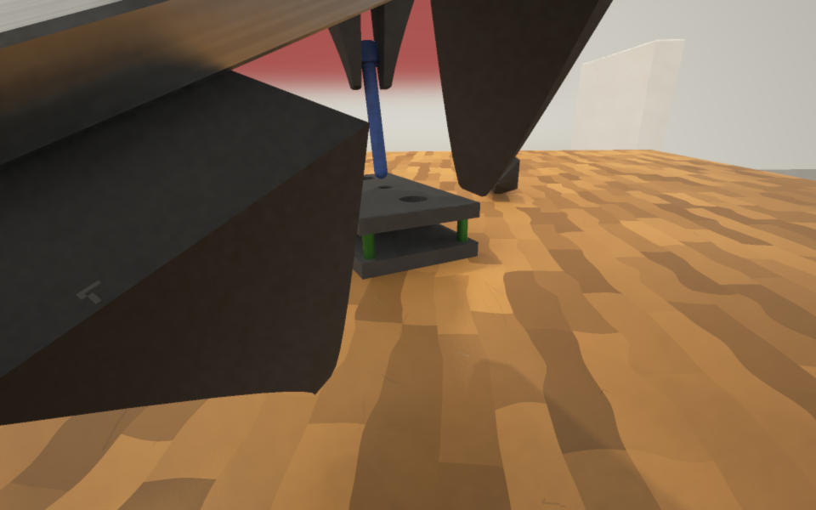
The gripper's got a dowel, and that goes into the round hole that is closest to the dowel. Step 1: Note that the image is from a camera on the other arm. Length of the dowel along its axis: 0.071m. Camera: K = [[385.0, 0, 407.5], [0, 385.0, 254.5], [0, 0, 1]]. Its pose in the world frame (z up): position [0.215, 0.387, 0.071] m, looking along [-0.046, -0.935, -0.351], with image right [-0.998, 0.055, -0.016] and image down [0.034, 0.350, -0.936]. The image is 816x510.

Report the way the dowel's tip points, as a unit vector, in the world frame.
[-0.08, 0.27, -0.96]
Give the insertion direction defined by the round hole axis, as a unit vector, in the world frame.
[0.00, 0.00, -1.00]
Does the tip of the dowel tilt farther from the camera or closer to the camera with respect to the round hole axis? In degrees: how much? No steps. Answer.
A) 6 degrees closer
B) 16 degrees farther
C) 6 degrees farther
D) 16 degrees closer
D
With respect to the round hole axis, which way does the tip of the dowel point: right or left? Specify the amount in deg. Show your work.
Tip at [381, 178]
50 mm back along its center line: [370, 84]
If it were straight, that would be at [377, 78]
The difference has a component of 7.6 px left
At about 1.93 px/mm, that's 7.6 / 1.93 = 3.9 mm
Its top leans asin(3.9 / 50) = 4° that way, so its tip points right
Answer: Right, 4 degrees
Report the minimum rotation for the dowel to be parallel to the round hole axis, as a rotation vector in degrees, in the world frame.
[-16, -5, 0]
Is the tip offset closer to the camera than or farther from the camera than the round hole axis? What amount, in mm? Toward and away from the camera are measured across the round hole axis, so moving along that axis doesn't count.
Can't tell exactly from this view: probably between 9.0 mm closer and 3.0 mm farther. I'd look again from closer, or from another side.
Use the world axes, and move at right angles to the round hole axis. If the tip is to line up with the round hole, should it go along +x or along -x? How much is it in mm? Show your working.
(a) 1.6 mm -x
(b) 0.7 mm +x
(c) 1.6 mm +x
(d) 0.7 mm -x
Move right ≈ 1.6 mm, along [-1.00, -0.01, 0.00]
Move farther from the camera ≈ -1.5 mm, along [0.01, -1.00, 0.00]
x: 1.6 × -1.0 + -1.5 × 0.01 = -1.6 mm
Answer: a
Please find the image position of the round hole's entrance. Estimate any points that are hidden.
[384, 187]
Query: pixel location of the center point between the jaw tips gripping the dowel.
[371, 89]
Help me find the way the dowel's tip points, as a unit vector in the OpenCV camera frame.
[0.11, 0.99, 0.09]
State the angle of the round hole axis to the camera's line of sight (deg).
80 degrees
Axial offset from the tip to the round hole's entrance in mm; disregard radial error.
4.5 mm
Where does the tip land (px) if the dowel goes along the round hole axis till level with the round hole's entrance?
[382, 186]
